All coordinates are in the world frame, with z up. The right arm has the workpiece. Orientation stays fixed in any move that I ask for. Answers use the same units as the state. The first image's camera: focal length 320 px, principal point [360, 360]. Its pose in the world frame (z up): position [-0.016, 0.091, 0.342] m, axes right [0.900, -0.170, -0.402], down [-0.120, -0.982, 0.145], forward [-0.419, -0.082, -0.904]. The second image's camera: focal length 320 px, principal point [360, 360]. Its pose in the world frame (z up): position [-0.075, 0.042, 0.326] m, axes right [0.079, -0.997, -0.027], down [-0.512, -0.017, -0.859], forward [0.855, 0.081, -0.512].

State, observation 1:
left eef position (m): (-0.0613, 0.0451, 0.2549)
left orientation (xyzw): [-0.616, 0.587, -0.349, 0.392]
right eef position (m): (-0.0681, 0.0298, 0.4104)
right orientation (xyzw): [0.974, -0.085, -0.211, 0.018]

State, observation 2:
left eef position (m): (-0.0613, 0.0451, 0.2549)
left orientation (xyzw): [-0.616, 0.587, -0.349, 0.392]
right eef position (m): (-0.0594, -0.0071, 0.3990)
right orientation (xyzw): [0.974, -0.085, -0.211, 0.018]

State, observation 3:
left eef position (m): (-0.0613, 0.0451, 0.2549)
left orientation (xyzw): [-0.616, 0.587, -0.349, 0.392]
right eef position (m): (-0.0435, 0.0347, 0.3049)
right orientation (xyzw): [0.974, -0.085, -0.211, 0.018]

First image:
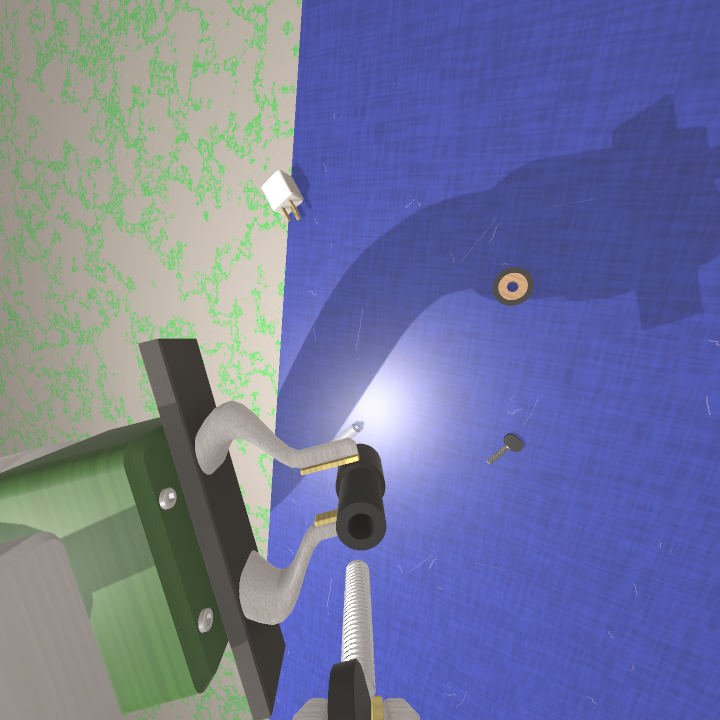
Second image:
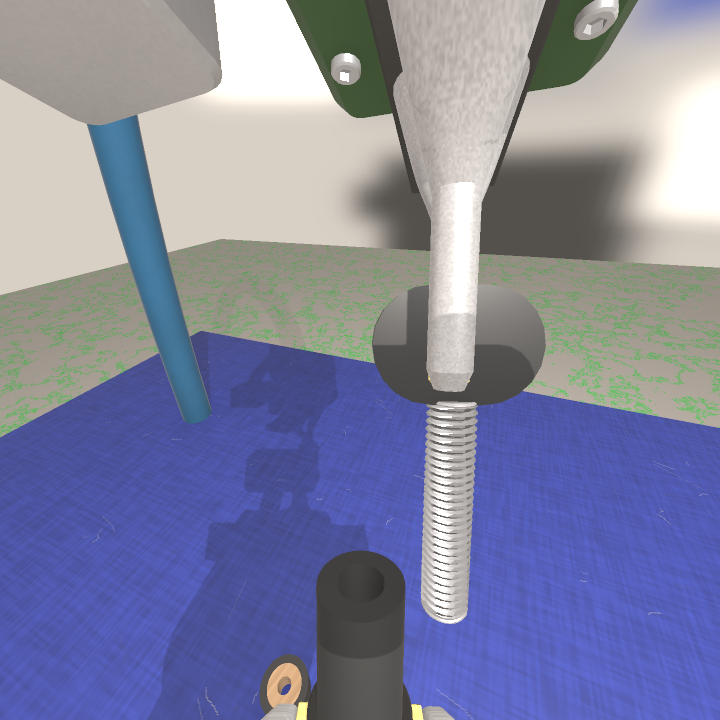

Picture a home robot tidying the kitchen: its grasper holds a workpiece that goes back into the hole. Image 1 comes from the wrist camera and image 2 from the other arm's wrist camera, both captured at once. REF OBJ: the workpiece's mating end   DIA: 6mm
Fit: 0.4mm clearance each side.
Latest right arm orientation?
[0.974, -0.085, -0.211, 0.018]

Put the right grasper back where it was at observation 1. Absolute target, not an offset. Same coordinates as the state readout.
(-0.0681, 0.0298, 0.4104)
